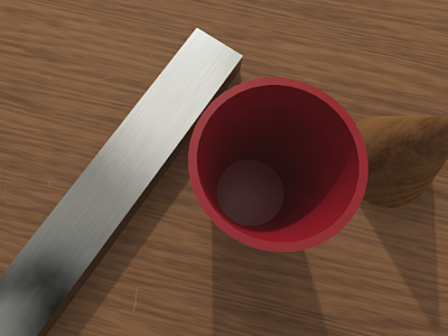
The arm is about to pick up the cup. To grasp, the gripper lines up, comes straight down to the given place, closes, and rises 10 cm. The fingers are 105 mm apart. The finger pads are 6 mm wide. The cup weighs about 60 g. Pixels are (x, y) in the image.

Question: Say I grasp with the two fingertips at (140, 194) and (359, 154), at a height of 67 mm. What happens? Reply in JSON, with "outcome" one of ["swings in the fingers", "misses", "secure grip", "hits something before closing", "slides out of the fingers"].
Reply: {"outcome": "secure grip"}
